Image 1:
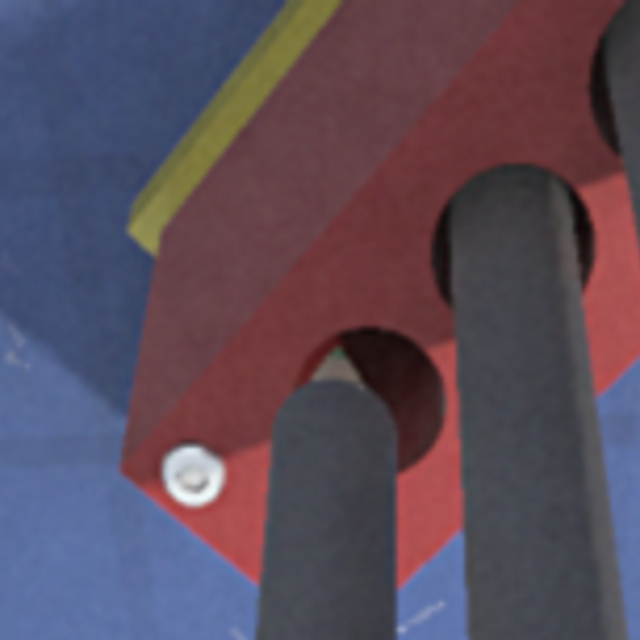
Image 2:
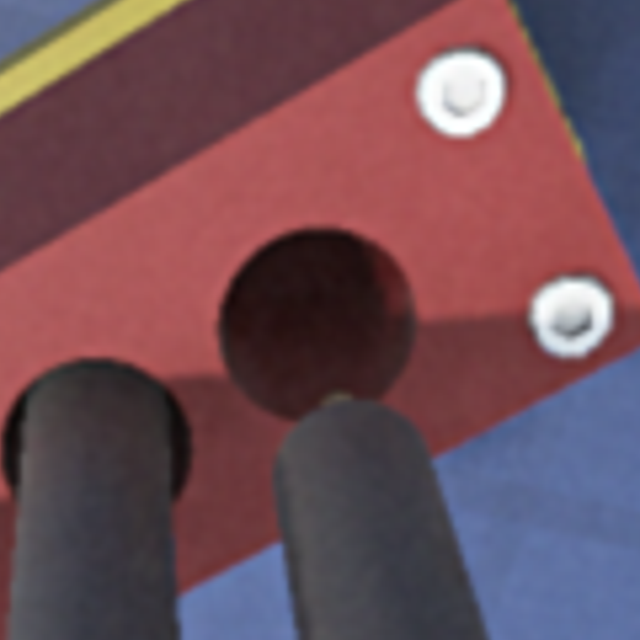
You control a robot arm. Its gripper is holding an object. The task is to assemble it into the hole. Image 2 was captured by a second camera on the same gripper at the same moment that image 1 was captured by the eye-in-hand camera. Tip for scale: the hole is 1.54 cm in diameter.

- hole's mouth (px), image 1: [369, 405]
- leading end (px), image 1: [337, 355]
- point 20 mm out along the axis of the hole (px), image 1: [368, 513]
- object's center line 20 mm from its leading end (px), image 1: [333, 462]
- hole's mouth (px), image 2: [317, 327]
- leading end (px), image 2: [333, 399]
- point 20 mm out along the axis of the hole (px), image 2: [338, 419]
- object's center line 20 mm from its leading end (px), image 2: [356, 496]
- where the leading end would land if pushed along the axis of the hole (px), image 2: [333, 398]
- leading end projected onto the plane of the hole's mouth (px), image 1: [337, 354]

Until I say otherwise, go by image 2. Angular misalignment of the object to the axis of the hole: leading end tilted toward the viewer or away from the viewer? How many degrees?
0°

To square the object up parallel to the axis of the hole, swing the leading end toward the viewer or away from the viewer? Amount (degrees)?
0°

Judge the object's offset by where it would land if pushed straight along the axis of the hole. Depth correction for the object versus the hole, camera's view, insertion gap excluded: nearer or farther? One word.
nearer

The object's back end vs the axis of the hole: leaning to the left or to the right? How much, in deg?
0°

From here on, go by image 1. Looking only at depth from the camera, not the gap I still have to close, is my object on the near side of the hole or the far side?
It's on the near side.

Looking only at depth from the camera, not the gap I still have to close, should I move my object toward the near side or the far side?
Toward the far side.

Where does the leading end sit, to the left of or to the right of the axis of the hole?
left
